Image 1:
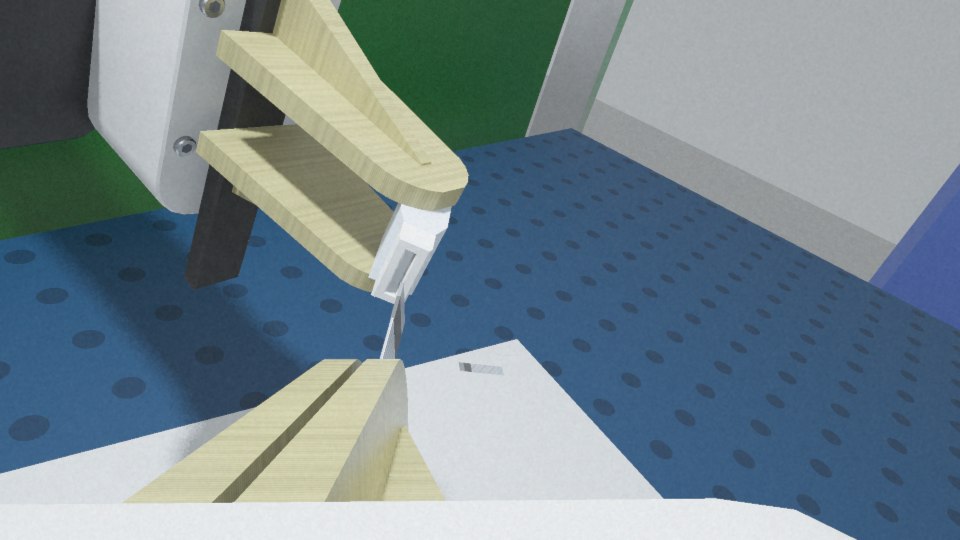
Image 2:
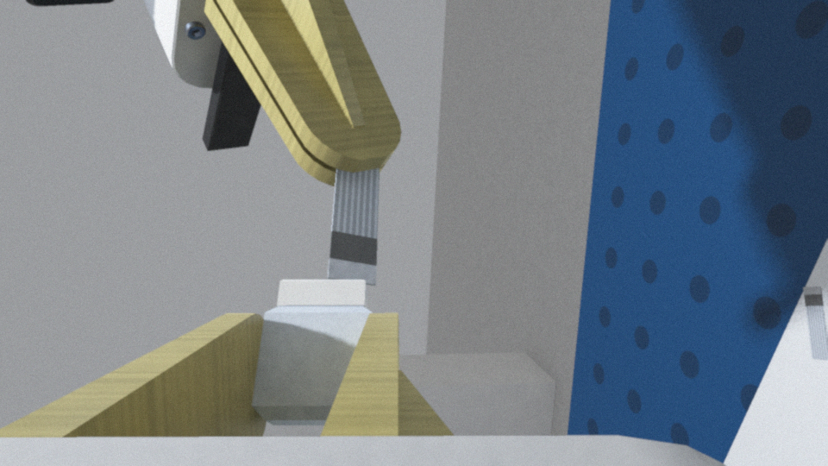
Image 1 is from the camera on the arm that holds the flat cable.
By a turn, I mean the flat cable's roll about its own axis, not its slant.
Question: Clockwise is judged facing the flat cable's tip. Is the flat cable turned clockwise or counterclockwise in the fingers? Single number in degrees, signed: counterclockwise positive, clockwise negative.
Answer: 3
